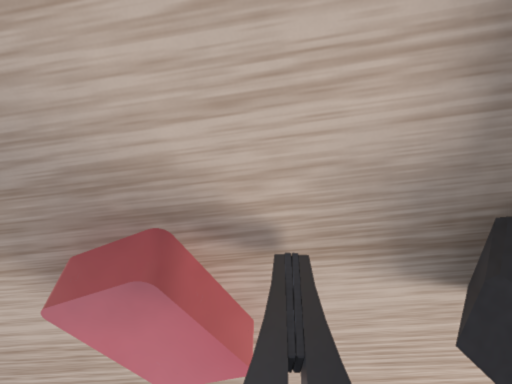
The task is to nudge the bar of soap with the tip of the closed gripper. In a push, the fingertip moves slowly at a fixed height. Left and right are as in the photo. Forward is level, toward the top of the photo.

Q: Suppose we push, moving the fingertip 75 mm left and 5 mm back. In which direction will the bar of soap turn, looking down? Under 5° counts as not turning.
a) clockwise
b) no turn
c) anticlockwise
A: c
